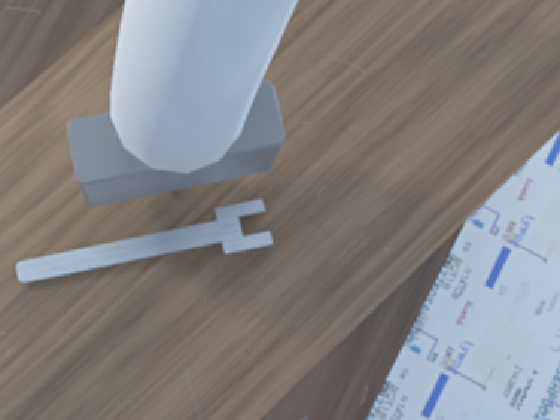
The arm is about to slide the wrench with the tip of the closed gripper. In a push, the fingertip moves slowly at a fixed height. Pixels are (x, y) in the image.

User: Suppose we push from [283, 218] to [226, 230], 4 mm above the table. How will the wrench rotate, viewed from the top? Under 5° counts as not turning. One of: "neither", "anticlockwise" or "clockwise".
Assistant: neither
